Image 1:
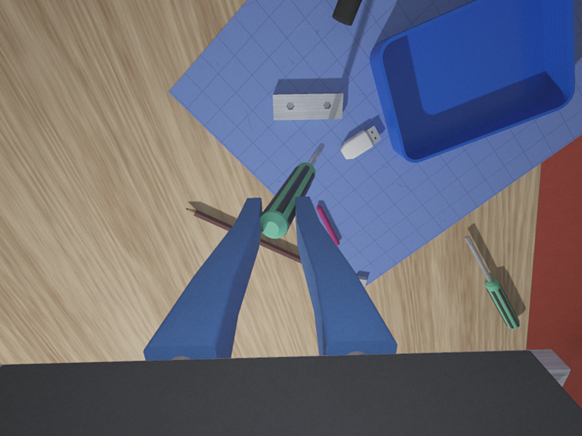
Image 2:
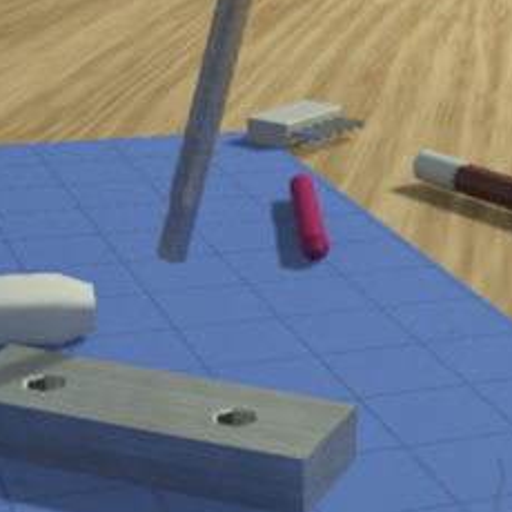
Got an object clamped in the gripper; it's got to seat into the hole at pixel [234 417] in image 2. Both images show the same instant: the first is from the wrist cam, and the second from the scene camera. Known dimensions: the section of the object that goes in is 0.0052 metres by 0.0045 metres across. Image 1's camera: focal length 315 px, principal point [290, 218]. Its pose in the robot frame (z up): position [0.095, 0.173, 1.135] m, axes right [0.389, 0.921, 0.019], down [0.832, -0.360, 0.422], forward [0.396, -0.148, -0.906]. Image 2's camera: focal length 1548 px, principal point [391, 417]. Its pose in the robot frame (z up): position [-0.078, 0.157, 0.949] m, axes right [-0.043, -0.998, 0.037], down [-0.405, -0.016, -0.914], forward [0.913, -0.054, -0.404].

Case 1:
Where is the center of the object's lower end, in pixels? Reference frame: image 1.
[321, 145]

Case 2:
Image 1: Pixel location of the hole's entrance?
[290, 105]

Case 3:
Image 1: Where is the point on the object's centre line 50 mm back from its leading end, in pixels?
[311, 163]

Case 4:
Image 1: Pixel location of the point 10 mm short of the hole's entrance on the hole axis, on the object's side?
[290, 107]

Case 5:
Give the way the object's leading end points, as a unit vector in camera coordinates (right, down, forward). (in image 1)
[0.24, -0.45, 0.86]

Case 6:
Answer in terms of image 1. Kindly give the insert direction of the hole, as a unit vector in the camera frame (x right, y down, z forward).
[-0.02, -0.42, 0.91]

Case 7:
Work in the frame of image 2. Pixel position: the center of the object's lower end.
[170, 257]

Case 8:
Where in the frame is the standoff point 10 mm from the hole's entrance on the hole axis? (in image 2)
[234, 350]

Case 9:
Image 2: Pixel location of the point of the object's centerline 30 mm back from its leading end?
[215, 79]

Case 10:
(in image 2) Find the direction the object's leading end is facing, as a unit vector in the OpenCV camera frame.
[-0.29, 0.85, 0.43]

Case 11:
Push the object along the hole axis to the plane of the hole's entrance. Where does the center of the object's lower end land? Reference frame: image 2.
[171, 320]

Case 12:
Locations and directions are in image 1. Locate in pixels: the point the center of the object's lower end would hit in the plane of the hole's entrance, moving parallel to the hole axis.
[320, 143]

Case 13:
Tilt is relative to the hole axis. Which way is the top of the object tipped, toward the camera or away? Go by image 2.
toward

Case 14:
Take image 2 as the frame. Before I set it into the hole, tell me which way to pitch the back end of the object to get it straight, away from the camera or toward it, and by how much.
Away from the camera by 5°

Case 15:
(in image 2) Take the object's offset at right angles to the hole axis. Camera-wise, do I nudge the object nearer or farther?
nearer

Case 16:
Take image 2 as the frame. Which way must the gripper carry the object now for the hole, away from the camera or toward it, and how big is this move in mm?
Toward the camera, 39.0 mm.

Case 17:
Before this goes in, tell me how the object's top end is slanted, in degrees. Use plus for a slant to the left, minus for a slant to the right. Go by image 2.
-14°

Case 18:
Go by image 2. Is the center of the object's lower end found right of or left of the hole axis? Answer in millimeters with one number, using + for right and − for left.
-9.2

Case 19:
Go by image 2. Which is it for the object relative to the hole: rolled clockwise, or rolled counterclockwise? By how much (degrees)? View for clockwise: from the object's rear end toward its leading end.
Hard to tell from this view: somewhere between 11° clockwise and 21° counterclockwise. A closer look or another angle would help.

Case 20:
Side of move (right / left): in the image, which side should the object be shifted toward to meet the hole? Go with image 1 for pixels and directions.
Left

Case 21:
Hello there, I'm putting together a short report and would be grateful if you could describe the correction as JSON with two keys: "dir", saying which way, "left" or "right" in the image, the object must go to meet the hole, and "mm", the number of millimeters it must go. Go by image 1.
{"dir": "left", "mm": 26.0}
